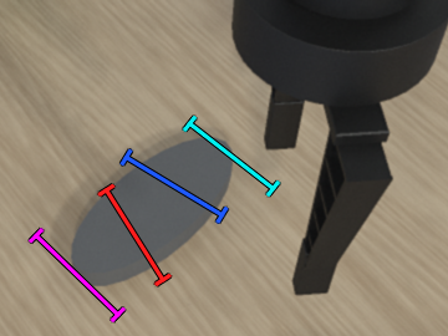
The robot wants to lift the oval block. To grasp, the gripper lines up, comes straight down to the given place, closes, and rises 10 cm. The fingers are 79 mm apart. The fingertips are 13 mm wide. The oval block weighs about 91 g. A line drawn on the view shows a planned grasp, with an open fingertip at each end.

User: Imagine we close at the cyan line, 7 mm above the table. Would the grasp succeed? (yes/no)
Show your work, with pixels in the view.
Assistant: Open fingertips: [189, 123] and [273, 188]
Way in: clear.
The fingers overlap it by 9 mm from their tips.
They meet a corner or a slope.
That's too steep for friction to hold.
Answer: no
